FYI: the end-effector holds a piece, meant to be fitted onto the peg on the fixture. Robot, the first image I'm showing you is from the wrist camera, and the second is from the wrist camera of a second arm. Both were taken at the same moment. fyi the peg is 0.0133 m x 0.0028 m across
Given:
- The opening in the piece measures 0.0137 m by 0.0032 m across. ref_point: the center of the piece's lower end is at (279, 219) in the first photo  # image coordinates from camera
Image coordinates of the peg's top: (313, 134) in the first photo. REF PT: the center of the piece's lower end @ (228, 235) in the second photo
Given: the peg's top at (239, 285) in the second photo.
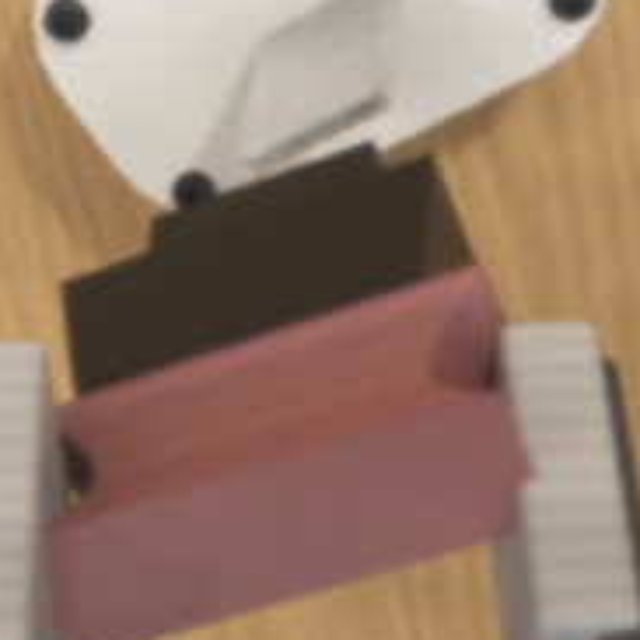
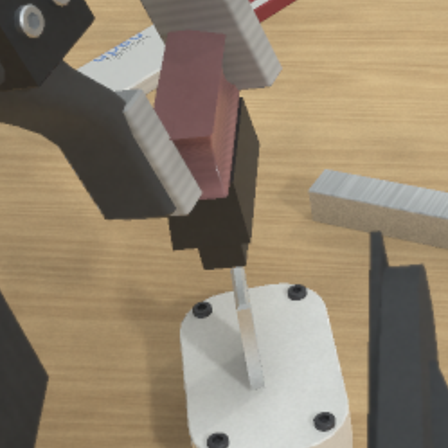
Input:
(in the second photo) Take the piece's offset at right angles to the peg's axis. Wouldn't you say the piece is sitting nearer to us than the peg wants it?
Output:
No

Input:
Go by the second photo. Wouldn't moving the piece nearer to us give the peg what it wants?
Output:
Yes

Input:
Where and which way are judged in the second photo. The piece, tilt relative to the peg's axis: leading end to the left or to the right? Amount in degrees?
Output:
Right, 2.8 deg

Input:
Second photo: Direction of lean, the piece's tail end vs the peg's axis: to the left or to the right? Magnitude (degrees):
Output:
Left, 2.8 deg

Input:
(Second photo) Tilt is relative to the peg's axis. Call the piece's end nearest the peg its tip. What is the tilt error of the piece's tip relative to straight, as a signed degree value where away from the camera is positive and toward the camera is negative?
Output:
+4.5°

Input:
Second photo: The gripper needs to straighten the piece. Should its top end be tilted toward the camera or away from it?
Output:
away

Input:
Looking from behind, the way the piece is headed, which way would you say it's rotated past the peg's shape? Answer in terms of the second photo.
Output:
Clockwise.

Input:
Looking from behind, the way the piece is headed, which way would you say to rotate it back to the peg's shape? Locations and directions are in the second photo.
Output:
Counterclockwise.

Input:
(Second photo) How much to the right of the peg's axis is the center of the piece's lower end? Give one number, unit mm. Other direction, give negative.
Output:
-0.3

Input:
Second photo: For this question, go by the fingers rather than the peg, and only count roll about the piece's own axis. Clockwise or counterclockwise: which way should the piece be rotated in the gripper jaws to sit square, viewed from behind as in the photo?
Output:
Clockwise

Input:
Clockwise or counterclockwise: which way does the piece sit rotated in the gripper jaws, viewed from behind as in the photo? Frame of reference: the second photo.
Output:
Counterclockwise

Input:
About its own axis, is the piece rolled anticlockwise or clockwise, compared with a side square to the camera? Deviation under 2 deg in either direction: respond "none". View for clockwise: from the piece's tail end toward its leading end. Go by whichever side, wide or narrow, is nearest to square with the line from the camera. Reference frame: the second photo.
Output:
Clockwise

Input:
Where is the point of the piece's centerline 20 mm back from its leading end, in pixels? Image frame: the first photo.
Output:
(278, 371)

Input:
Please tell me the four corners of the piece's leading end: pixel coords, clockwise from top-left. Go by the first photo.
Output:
(147, 216), (373, 135), (411, 222), (190, 298)

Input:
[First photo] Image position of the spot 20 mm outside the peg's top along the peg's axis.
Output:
(291, 268)

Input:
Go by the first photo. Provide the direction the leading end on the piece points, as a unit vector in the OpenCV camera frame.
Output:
[0.01, -0.62, 0.79]

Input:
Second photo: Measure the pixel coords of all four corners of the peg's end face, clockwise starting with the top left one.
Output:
(233, 268), (240, 266), (246, 303), (239, 305)

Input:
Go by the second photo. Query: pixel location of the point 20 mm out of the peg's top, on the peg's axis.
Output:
(224, 204)

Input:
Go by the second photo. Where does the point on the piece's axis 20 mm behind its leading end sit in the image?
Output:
(208, 156)

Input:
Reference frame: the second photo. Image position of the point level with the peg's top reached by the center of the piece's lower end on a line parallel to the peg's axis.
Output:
(236, 278)

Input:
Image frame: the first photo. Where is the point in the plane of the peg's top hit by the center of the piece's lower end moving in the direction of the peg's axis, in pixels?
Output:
(291, 150)

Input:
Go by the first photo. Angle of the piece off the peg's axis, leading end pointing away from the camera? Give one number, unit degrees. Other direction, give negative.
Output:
0.8
